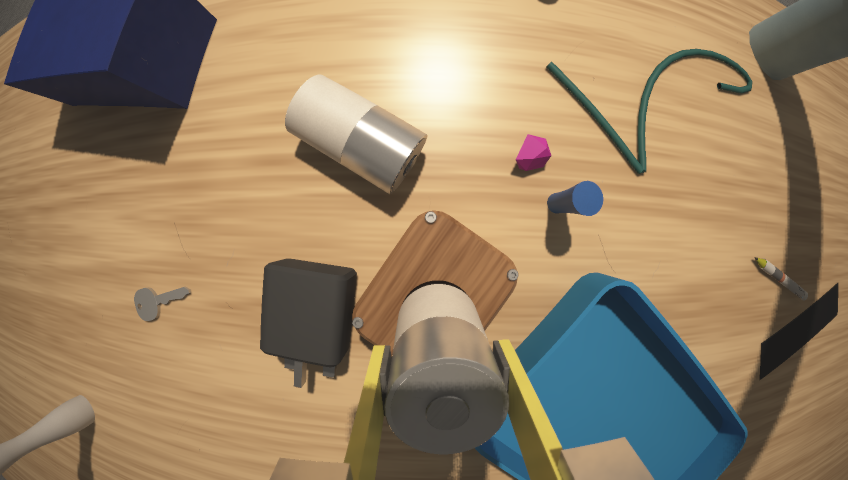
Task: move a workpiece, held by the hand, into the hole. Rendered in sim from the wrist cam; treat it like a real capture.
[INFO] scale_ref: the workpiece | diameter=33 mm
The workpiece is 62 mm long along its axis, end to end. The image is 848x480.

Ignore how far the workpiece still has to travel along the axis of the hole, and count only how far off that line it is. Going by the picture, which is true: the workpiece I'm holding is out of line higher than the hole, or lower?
higher

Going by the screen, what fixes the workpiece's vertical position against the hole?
Bring it lower

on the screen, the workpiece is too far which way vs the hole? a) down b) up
b

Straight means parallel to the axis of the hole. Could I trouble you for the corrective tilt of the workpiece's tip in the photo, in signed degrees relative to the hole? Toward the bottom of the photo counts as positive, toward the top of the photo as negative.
+8°

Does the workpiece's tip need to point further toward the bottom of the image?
Yes
